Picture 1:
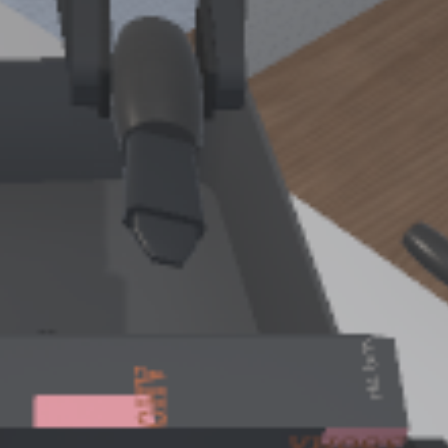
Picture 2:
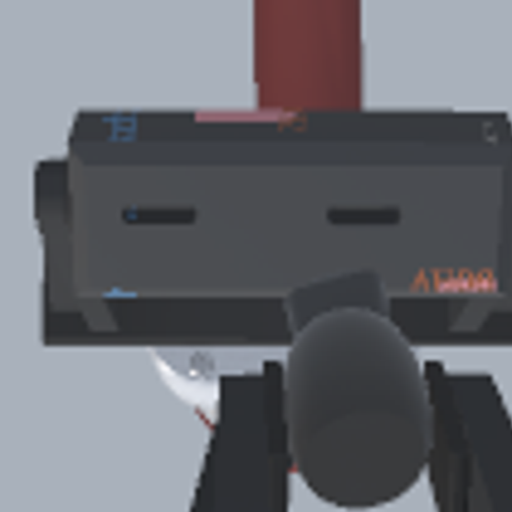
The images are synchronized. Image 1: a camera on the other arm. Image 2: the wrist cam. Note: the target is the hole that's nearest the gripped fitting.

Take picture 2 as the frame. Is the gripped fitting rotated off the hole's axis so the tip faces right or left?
left

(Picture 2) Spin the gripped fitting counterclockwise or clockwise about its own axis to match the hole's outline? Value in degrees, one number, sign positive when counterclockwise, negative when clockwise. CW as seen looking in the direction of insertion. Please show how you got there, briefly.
Across its tip, its midline runs from [313, 282] to [350, 272]
Matched to the hole, that would run from [313, 277] to [350, 277]
So it's rolled about 16° counterclockwise
So: -16

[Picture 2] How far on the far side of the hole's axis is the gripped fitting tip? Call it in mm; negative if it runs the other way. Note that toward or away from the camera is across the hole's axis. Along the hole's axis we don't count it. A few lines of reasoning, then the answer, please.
Picture 2: tip at [332, 277], hole at [364, 215]
Picture 1: tip at [166, 262], hole at [214, 383]
Let g be the gap along the axis, d the offset away from picture 2's camera, and s the offset to the right in picture 2
s ≈ -5.2 mm
In picture 2 it looks 7.2 mm out along the axis: 0.39 g + 0.92 d + 0.03 s = 7.2
In picture 1 it looks 18.0 mm out along the axis: 0.83 g + 0.54 d - 0.15 s = 18.0
Solving: g = 21.5 mm, d = -1.1 mm
So: -1.1

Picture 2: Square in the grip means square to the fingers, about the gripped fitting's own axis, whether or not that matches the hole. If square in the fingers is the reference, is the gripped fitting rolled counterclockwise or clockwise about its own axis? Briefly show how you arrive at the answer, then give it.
Across its tip, its midline runs from [313, 282] to [350, 272]
Square in the fingers, that would run from [313, 277] to [350, 277]
So it's rolled about 16° counterclockwise
So: counterclockwise

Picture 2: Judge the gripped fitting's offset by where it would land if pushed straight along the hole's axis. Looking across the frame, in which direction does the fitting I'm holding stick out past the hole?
To the left.

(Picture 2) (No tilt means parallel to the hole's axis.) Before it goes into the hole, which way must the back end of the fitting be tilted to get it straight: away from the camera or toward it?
The back end must be tilted 6° away from the camera.

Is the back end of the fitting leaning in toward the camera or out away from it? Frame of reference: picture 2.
toward

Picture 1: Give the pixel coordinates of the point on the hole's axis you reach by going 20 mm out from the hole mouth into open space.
[204, 268]

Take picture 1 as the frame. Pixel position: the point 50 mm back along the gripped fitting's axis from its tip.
[154, 58]

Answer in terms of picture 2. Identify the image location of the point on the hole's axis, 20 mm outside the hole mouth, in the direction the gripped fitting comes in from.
[372, 276]

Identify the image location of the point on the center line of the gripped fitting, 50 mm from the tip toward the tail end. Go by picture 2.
[360, 438]

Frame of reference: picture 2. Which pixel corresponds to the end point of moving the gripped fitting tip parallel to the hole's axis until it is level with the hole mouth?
[326, 211]

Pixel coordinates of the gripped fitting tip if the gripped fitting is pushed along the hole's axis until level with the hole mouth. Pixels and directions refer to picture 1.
[174, 386]
